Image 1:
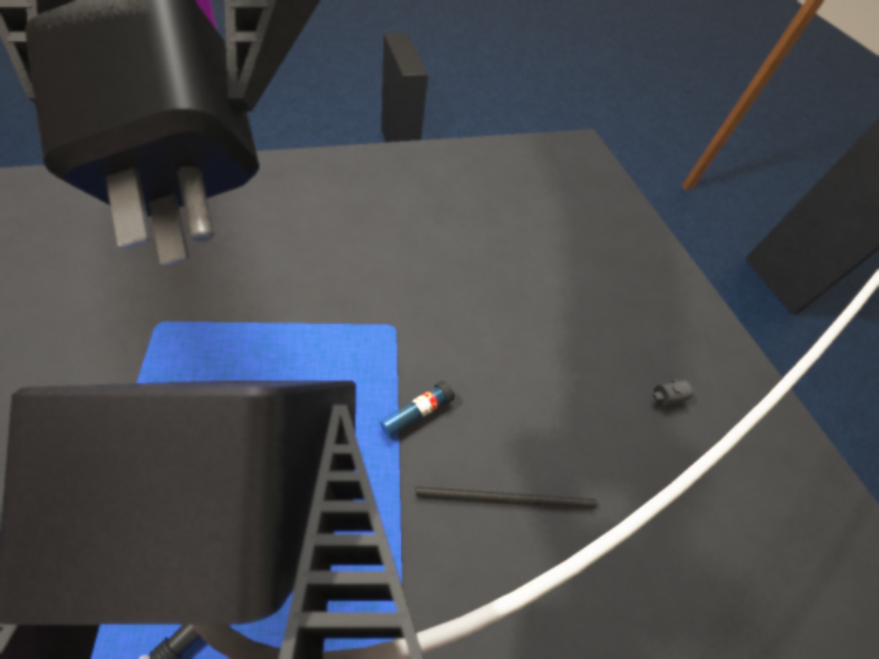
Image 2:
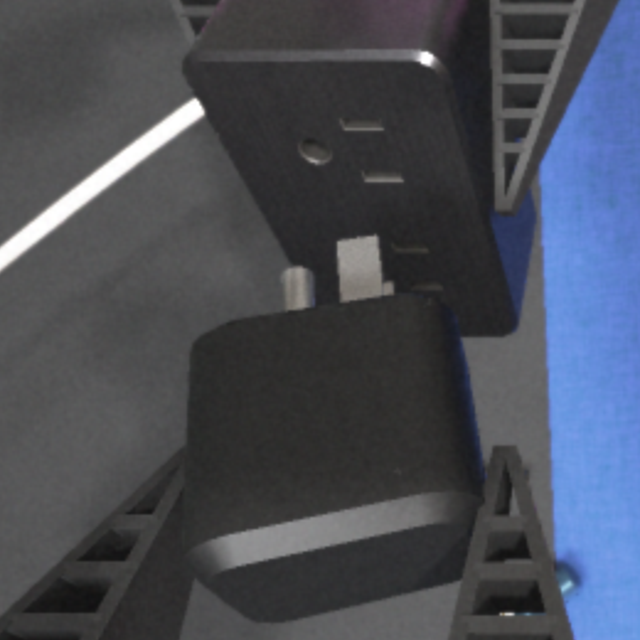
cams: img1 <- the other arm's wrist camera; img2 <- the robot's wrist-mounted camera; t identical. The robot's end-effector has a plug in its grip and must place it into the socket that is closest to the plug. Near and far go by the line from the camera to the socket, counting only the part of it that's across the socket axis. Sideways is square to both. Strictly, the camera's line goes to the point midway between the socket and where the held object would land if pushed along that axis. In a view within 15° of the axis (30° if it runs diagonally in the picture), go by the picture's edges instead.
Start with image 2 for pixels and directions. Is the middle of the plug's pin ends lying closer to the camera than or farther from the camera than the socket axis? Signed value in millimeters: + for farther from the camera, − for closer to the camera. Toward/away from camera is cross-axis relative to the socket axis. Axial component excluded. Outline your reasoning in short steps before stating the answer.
Image 2: tip at (334, 268), socket at (345, 151)
Image 1: tip at (178, 246), socket at (198, 384)
Let g be the gap along the axis, d the offset away from image 2's camera, and s the offset to the right in image 2
s ≈ 5.1 mm
In image 2 it looks 19.0 mm out along the axis: 0.71 g + 0.7 d - 0.01 s = 19.0
In image 1 it looks 29.9 mm out along the axis: 1.0 g + 0.01 d + 0.02 s = 29.9
Solving: g = 29.8 mm, d = -3.0 mm
Answer: -3.0
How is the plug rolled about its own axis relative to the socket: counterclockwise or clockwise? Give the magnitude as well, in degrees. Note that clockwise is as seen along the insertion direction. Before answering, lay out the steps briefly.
Across its tip, its midline runs from (283, 276) to (385, 260)
Matched to the socket, that would run from (284, 278) to (383, 257)
So it's rolled about 6° clockwise
Answer: clockwise, 6°
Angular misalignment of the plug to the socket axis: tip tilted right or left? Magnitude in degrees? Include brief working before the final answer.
Tip at (334, 268)
50 mm back along its center line: (353, 548)
If it were straight, that would be at (234, 549)
The difference has a component of 111.8 px right
At about 7.84 px/mm, that's 111.8 / 7.84 = 14.3 mm
Its rear end leans asin(14.3 / 50) = 17° that way, so its tip points left
Answer: left, 17°
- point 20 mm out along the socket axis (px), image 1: (203, 291)
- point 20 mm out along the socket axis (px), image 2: (316, 226)
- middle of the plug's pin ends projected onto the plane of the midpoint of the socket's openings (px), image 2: (376, 151)
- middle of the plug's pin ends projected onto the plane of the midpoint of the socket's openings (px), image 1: (170, 384)
